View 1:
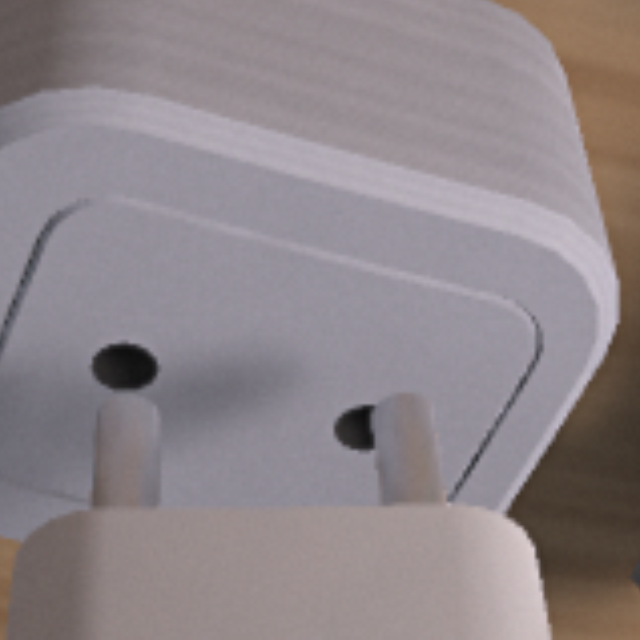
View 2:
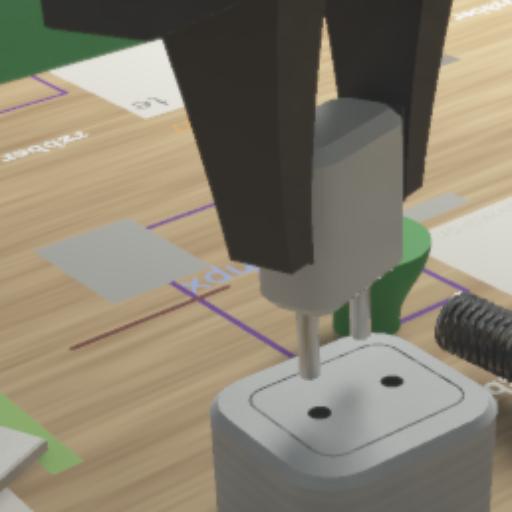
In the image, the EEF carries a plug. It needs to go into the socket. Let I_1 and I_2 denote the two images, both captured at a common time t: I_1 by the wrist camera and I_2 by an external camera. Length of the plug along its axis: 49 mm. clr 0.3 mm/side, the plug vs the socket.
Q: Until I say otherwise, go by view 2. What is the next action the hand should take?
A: Turn the plug 19 degrees clockwise, as seen from its tail end. Shift the plug 4.2 mm right and 4.1 mm toward the camera. Then guide it straight in.
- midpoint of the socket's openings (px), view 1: [247, 399]
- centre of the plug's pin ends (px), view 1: [265, 413]
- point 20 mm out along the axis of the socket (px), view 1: [248, 603]
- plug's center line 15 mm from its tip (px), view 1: [272, 568]
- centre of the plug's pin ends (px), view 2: [335, 356]
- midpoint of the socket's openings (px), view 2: [356, 396]
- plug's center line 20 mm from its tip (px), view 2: [332, 266]
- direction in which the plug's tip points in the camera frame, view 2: [0.07, 0.83, 0.55]
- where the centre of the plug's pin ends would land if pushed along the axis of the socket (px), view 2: [336, 386]
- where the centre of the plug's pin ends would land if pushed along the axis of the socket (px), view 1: [264, 342]
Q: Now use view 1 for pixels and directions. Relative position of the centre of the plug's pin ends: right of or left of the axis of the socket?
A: right
